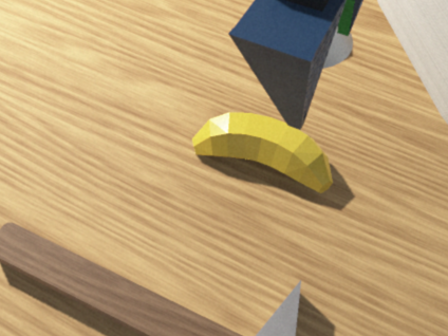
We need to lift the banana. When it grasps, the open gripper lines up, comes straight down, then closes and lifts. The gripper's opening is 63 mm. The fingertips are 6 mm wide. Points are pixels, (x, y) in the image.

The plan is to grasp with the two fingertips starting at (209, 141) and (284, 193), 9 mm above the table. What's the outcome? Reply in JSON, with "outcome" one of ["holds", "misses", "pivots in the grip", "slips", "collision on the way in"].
{"outcome": "collision on the way in"}
